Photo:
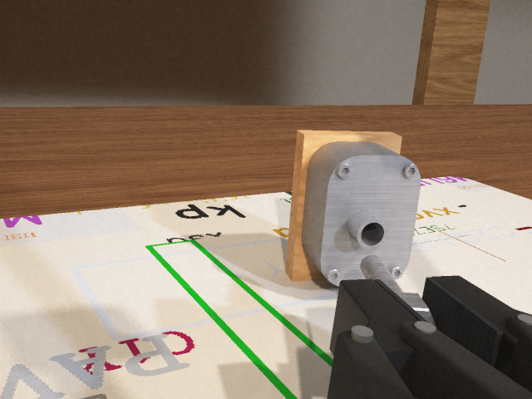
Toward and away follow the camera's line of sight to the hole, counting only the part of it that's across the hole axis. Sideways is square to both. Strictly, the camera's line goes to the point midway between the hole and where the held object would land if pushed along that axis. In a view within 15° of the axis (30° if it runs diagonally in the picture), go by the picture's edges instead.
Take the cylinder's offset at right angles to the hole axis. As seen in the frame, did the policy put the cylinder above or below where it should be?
Below
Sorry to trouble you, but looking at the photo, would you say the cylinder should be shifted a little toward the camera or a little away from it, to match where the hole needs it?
away
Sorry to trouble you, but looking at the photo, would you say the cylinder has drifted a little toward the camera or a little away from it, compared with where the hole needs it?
toward
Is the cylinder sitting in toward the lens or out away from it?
in
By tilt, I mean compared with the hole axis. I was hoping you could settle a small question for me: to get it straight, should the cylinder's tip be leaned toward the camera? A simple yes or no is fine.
Yes
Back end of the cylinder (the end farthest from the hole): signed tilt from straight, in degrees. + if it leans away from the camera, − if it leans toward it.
-9°
